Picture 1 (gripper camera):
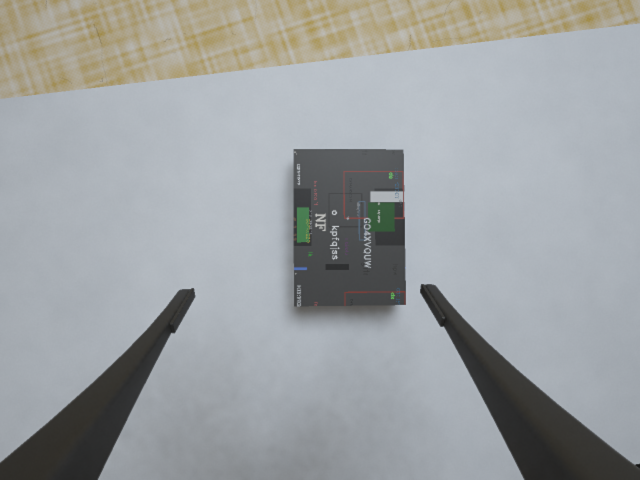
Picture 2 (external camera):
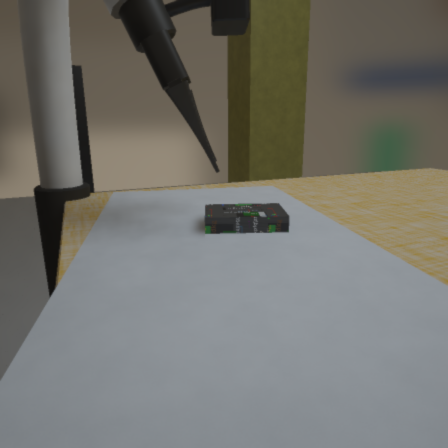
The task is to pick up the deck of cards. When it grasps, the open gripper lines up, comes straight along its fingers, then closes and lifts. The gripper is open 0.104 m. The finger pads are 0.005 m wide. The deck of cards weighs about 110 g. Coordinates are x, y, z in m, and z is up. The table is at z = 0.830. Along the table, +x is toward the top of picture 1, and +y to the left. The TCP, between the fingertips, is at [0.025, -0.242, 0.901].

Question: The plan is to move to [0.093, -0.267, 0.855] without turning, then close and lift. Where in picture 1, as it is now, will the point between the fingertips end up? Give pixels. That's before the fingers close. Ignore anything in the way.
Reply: [349, 168]

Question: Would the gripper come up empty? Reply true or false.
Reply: true

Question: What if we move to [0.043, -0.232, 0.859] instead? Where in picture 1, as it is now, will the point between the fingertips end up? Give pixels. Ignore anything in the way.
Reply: [292, 251]

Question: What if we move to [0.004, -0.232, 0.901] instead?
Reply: [286, 336]

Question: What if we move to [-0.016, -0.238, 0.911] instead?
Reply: [299, 388]

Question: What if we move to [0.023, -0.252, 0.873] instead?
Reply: [327, 286]
